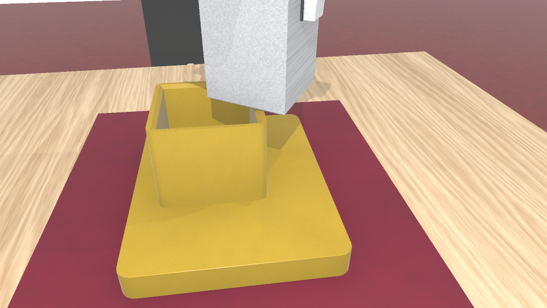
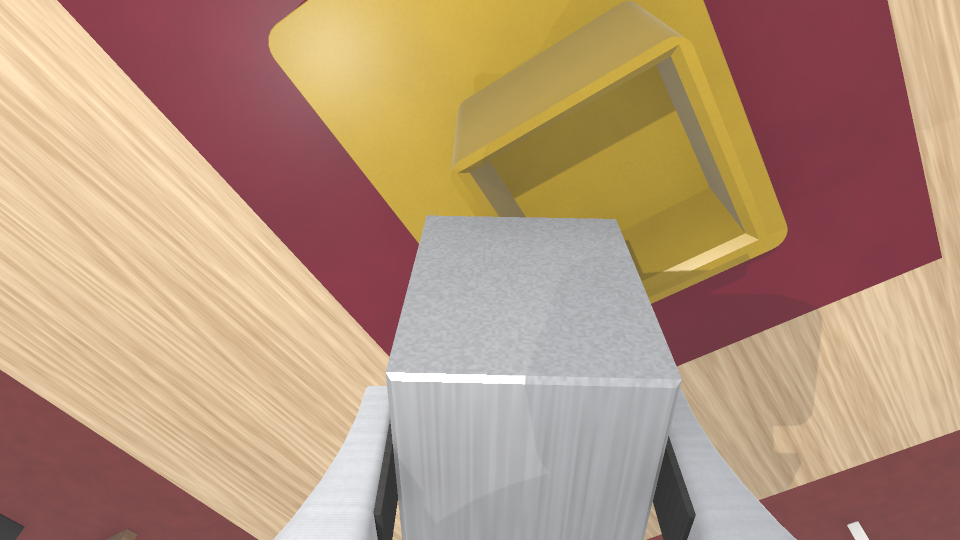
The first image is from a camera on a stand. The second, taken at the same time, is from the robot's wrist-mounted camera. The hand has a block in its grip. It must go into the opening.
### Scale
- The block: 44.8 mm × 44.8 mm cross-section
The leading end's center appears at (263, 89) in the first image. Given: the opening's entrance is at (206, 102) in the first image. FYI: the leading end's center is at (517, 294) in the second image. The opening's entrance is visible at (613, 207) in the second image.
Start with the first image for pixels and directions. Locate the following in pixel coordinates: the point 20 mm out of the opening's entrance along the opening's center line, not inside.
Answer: (203, 66)
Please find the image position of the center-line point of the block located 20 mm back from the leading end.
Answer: (262, 55)
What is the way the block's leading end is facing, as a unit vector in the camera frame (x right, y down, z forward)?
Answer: [-0.01, 0.81, 0.59]
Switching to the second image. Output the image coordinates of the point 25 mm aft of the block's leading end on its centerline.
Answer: (520, 356)
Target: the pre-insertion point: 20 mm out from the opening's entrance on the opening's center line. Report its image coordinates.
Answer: (631, 251)
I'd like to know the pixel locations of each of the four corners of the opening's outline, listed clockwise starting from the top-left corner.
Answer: (469, 176), (673, 58), (748, 237), (567, 320)
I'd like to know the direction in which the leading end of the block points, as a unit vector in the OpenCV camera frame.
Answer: [0.03, -0.50, 0.86]
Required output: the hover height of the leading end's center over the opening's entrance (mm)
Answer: 1.8
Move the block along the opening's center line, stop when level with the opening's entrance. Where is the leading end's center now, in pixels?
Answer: (516, 290)
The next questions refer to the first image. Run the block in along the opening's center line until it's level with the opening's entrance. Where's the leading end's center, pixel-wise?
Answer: (263, 92)
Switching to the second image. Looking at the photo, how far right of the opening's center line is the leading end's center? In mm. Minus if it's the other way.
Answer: -27.6
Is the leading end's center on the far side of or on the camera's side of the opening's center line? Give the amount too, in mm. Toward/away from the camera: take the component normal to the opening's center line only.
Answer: 17.7 mm to the far side
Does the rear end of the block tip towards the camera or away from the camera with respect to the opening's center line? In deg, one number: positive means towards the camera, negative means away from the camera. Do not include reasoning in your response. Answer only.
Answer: 3
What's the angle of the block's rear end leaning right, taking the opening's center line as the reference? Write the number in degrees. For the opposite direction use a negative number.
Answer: -1
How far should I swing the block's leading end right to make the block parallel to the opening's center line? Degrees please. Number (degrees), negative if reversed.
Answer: -1
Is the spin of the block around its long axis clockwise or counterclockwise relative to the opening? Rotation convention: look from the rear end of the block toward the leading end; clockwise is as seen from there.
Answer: clockwise
